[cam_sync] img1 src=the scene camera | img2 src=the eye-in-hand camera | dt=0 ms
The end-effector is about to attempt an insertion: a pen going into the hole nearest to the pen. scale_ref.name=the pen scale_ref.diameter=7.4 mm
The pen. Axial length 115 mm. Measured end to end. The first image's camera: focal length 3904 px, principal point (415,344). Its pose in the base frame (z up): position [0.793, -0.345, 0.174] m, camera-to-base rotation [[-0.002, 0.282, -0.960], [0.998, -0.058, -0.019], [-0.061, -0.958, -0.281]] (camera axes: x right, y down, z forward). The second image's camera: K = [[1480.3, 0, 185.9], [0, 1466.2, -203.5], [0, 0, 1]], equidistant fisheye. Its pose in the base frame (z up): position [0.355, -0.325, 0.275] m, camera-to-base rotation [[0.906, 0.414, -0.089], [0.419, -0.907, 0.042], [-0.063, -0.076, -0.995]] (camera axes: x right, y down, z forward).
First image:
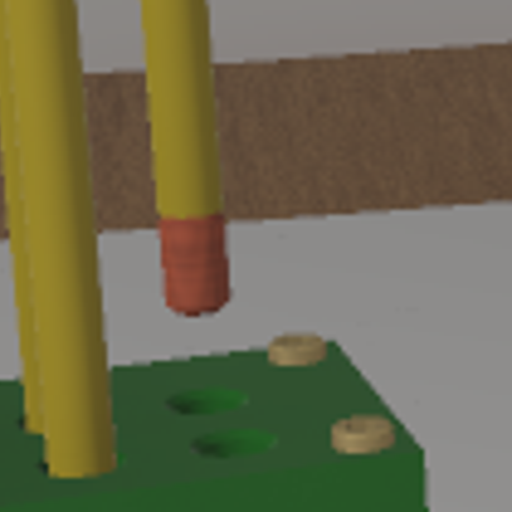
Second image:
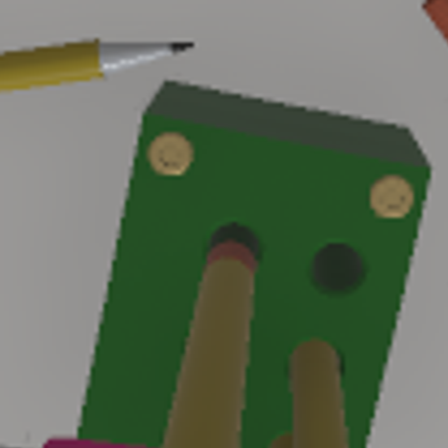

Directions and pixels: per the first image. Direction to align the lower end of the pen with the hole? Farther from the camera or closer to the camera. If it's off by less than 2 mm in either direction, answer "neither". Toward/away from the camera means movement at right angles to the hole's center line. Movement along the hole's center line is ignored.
neither

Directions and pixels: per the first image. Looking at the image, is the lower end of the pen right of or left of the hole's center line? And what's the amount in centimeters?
0.0 cm
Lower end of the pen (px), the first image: (198,309)
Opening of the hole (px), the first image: (205,401)
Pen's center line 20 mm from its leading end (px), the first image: (184,135)
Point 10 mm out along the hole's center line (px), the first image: (199,316)
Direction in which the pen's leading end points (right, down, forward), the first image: [0.06, 0.96, 0.28]
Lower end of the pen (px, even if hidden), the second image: (231,263)
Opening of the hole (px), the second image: (233,247)
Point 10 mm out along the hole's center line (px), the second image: (231,262)
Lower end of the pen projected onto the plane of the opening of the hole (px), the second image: (233,247)
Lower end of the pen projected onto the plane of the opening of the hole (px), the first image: (206,401)
